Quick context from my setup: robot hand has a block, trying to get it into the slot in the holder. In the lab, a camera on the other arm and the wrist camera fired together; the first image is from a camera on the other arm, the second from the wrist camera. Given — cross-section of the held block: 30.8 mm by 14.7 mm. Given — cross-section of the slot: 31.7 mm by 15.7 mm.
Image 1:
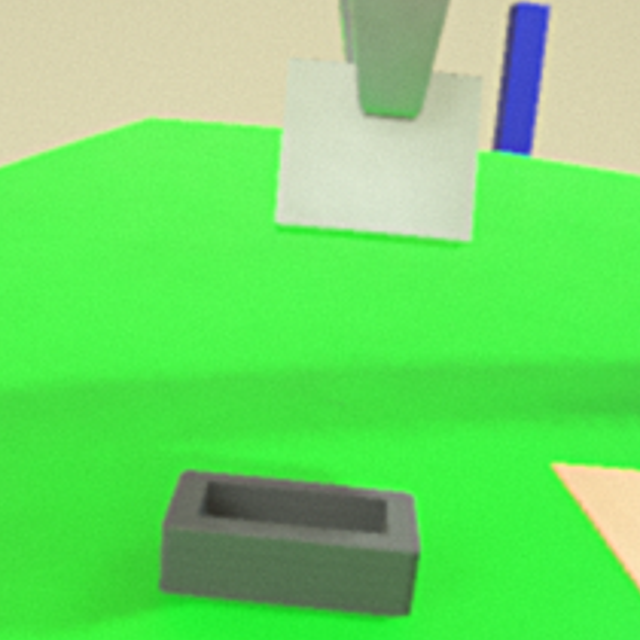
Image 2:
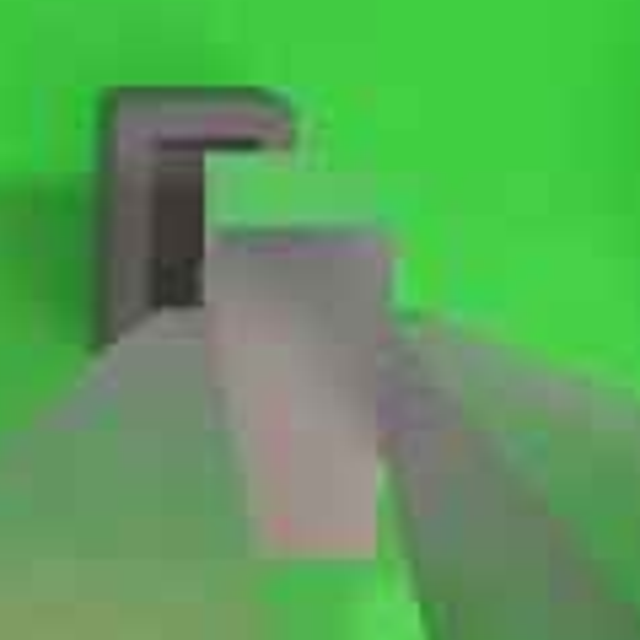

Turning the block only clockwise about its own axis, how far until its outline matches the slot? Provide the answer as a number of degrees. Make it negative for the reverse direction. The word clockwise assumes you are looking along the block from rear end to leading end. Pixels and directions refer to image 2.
2
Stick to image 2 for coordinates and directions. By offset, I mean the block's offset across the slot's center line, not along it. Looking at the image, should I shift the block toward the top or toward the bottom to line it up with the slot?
Shift it toward the bottom of the image.
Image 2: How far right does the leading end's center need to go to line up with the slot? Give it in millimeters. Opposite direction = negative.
6.6
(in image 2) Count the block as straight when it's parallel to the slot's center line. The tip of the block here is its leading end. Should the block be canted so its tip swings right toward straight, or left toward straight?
Left
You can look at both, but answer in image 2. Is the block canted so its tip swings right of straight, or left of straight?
Right
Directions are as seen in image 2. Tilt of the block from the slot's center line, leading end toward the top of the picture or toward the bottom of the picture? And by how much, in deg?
up, 1°
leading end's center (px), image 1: (370, 236)
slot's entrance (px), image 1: (294, 507)
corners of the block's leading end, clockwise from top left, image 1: (275, 223), (470, 242), (457, 249), (276, 232)
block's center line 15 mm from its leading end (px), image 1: (377, 147)
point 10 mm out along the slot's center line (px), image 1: (300, 452)
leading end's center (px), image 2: (272, 298)
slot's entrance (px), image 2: (203, 248)
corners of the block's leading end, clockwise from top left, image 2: (204, 153), (349, 154), (335, 431), (199, 432)
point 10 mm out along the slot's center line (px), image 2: (225, 268)
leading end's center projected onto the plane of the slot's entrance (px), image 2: (158, 196)
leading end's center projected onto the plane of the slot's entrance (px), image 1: (341, 496)
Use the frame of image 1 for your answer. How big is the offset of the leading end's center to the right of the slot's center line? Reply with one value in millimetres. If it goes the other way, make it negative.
7.7
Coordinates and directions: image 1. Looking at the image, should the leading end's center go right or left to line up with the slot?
left
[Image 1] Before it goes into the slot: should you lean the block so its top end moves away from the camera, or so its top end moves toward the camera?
toward
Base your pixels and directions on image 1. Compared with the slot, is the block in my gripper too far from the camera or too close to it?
It's too far from the camera.
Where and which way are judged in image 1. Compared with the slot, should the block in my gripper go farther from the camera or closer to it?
It should go closer to the camera.
